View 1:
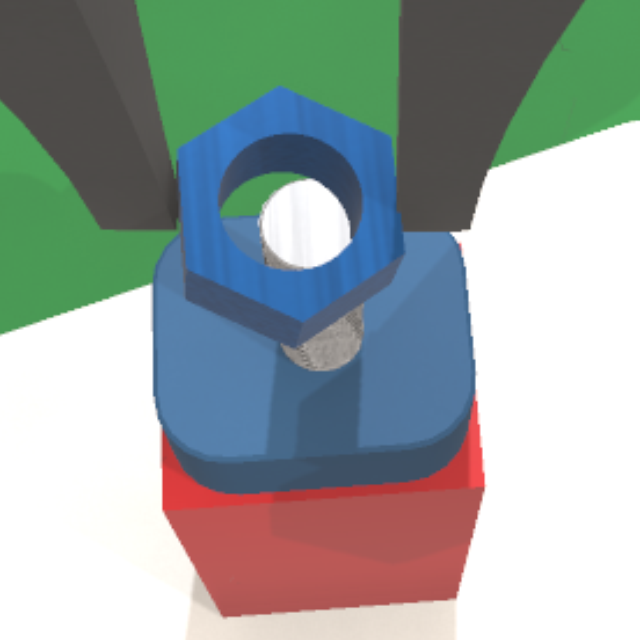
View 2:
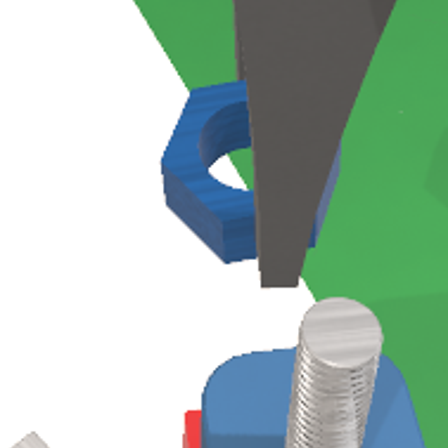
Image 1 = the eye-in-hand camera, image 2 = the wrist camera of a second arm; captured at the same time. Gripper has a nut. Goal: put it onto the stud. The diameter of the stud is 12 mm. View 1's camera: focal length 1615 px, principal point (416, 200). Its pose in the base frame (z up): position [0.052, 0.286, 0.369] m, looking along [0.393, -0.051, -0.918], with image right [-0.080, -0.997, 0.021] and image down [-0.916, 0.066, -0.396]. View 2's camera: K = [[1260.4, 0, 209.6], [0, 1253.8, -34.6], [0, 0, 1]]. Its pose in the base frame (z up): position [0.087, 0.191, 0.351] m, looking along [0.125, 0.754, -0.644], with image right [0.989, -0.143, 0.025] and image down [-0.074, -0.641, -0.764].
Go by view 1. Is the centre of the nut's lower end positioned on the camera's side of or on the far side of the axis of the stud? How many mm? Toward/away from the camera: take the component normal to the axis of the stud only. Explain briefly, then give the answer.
View 1: leading end at (283, 236), stud at (309, 223)
View 2: leading end at (253, 190), stud at (341, 330)
Let g be the gap along the axis, d the offset away from view 1's camera, and s the offset to the right in view 1
s ≈ -2.9 mm
In view 1 it looks -0.9 mm out along the axis: 0.38 g + 0.92 d + 0.02 s = -0.9
In view 2 it looks 14.6 mm out along the axis: 0.56 g + 0.34 d - 0.75 s = 14.6
Solving: g = 30.4 mm, d = -13.5 mm
Answer: camera's side, 13.5 mm

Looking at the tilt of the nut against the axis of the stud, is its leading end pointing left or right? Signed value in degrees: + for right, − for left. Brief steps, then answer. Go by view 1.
Leading end at (283, 236)
10 mm back along its center line: (291, 201)
If it were straight, that would be at (277, 193)
The difference has a component of 12.8 px right
At about 11.32 px/mm, that's 12.8 / 11.32 = 1.1 mm
Its back end leans asin(1.1 / 10) = 6° that way, so its leading end points left
Answer: -6

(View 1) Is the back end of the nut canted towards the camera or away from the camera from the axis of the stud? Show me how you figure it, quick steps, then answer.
Leading end at (283, 236)
10 mm back along its center line: (291, 201)
If it were straight, that would be at (277, 193)
The difference has a component of 9.1 px towards the camera
At about 10.34 px/mm, that's 9.1 / 10.34 = 0.9 mm
Its back end leans asin(0.9 / 10) = 5° that way, so its leading end points away from the camera
Answer: towards
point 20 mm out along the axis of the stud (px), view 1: (302, 149)
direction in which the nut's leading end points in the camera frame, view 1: [-0.14, 0.33, 0.93]
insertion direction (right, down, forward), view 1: [-0.02, 0.40, 0.92]
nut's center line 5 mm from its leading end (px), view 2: (252, 168)
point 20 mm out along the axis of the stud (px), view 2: (355, 242)
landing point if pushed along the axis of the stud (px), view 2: (243, 328)
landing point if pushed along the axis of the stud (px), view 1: (298, 337)

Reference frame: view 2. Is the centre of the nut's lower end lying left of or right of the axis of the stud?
left

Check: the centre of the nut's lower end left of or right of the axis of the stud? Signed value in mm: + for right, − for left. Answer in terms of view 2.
-13.6
